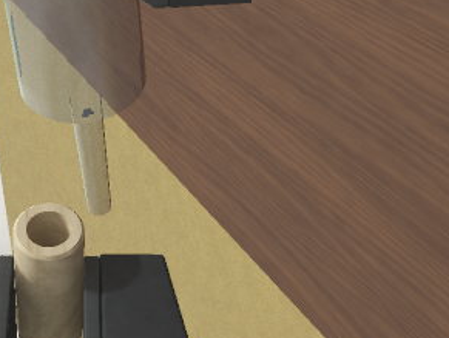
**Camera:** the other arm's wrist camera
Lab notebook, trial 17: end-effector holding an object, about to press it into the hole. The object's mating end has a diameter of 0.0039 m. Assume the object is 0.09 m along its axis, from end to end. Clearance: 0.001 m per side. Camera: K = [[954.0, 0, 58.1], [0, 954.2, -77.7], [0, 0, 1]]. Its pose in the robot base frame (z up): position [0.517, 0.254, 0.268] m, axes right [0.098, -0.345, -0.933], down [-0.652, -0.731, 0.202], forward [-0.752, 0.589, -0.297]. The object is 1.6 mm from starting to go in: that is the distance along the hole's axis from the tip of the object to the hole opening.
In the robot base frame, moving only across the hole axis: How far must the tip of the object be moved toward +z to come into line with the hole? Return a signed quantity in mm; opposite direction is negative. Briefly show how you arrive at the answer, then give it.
Move to the right ≈ -6.7 mm, along [0.11, -0.36, -0.93]
Move further from the camera ≈ -2.5 mm, along [-0.30, 0.88, -0.38]
z: -6.7 × -0.93 + -2.5 × -0.38 = 7.2 mm
Answer: 7.2

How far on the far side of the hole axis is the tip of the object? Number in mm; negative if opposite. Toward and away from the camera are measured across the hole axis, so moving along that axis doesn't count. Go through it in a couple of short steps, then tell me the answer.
Tip at (99,206), hole at (48,228)
Gap along the axis ≈ 1.6 mm
Pushed straight in, it lands at (99,214)
Its miss has a component of 14.7 px further from the camera
Scale that way ≈ 5.97 px/mm
Offset = 14.7 / 5.97 = 2.5 mm
Answer: 2.5

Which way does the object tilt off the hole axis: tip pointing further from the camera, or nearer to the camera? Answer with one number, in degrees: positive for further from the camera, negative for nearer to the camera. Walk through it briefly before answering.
If it were straight, the object would be seen about 42° from end-on
It's seen about 43° from end-on
Its tail end leans 43 - 42 = 1° further from the camera, so its tip points nearer to the camera
Answer: -1

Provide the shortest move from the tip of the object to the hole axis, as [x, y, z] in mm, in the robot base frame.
[0.0, 0.3, 7.1]

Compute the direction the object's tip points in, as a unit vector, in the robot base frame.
[-0.93, -0.36, -0.09]

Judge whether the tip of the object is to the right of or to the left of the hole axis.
right

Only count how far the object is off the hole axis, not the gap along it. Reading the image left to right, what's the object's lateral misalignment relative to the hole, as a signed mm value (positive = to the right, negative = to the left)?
+6.7 mm

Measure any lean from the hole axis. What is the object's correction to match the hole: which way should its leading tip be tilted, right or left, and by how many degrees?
Left, 6 degrees

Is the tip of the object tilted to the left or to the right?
The tip is tilted to the right.
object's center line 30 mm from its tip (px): (75,25)
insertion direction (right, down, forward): [0.00, 0.85, 0.52]
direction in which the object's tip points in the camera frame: [0.12, 0.85, 0.51]
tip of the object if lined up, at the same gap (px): (48,220)
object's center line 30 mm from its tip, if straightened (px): (104,26)
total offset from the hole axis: 7.1 mm
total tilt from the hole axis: 6°
